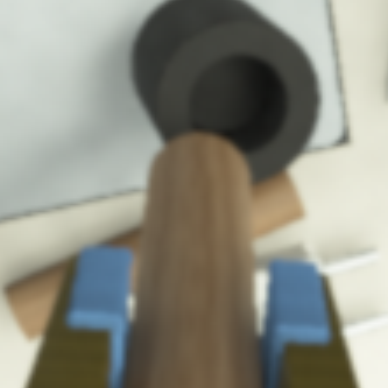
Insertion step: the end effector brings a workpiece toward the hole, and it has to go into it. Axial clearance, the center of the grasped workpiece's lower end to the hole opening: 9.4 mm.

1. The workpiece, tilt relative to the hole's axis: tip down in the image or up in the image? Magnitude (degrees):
Up, 6°
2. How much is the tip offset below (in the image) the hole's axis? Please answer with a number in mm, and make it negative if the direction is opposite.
+9
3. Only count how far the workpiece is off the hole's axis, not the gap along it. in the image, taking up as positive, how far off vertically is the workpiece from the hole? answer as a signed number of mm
-9 mm
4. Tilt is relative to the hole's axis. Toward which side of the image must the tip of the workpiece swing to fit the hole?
Left
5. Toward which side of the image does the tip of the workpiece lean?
Right
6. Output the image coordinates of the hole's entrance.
(238, 105)
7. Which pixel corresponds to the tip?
(198, 182)
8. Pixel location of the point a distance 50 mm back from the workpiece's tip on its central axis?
(194, 339)
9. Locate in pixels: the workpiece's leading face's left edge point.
(147, 181)
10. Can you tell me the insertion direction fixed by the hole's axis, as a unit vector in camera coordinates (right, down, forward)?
[-0.20, -0.39, 0.90]
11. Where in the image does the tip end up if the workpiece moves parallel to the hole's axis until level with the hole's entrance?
(189, 165)
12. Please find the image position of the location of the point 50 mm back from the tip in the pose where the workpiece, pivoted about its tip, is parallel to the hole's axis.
(266, 299)
